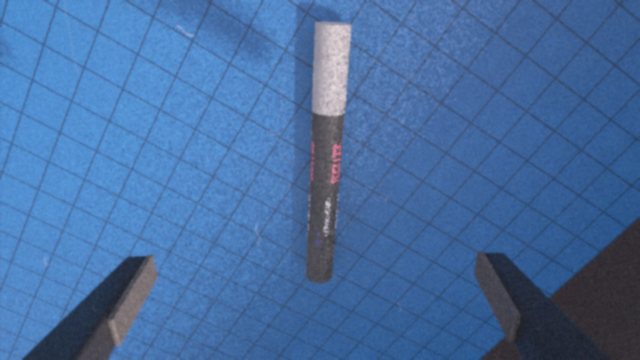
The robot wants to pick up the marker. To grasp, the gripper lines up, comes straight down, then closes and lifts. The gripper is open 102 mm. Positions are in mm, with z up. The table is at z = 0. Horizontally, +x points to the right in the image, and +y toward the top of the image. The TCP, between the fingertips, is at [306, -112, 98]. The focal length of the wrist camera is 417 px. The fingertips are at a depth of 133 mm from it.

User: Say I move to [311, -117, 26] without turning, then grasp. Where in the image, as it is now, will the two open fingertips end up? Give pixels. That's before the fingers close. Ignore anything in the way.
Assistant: [222, 181] and [435, 178]

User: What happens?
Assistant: The fingers miss it, and close on air.

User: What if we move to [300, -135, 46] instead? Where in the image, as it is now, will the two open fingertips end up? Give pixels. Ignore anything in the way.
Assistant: [192, 235] and [416, 232]

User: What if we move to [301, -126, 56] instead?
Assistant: [184, 229] and [425, 227]
